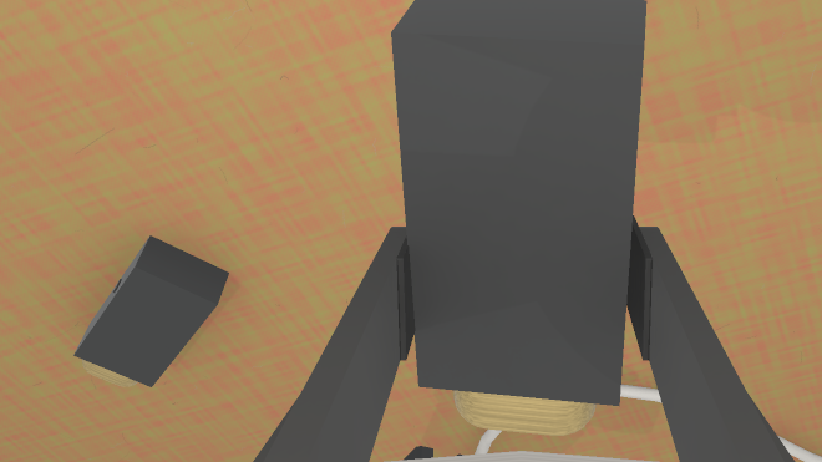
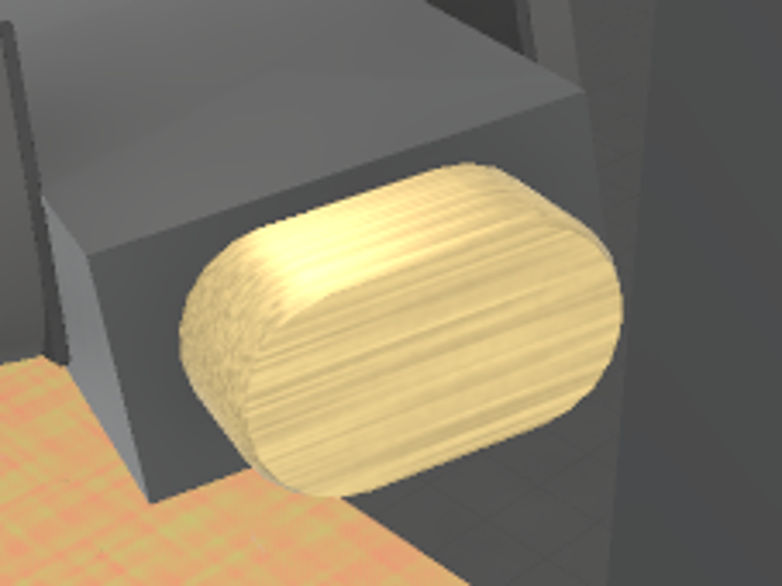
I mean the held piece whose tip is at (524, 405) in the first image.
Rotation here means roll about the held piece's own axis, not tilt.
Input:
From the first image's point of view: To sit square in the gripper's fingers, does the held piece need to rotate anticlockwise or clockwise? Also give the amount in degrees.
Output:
Anticlockwise, 8 deg
